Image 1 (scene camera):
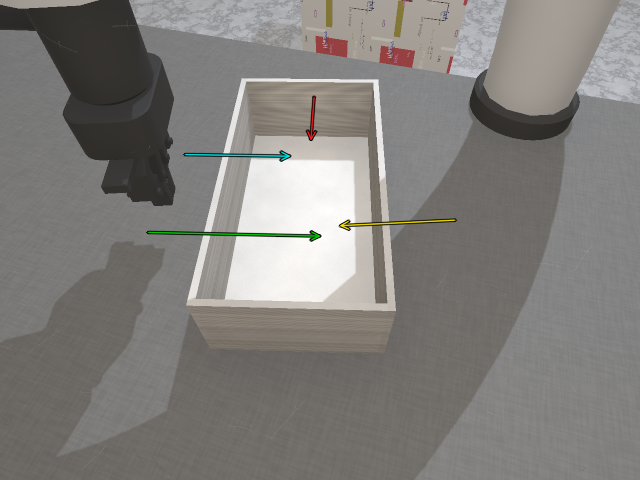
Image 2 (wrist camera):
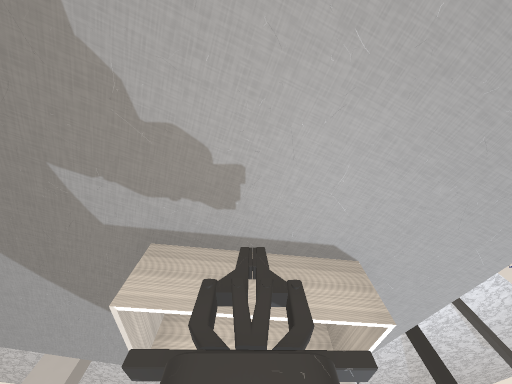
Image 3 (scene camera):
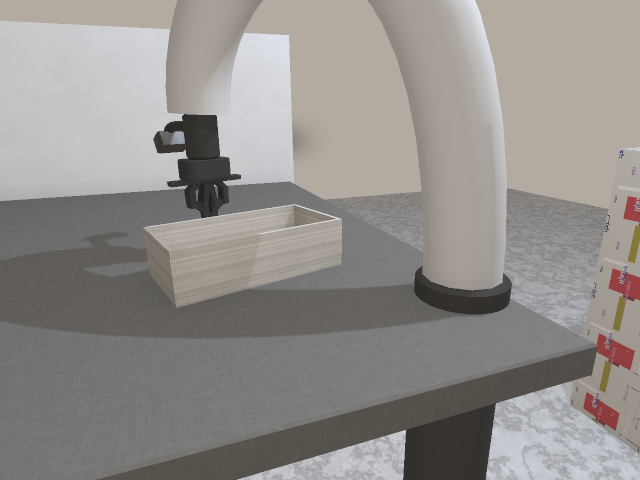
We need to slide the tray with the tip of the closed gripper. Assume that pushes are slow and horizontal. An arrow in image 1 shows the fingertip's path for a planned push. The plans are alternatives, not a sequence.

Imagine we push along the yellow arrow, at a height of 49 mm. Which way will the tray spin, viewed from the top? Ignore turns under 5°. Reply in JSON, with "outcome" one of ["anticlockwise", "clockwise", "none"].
{"outcome": "clockwise"}

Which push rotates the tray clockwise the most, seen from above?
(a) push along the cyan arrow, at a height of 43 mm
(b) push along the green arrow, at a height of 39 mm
(a)
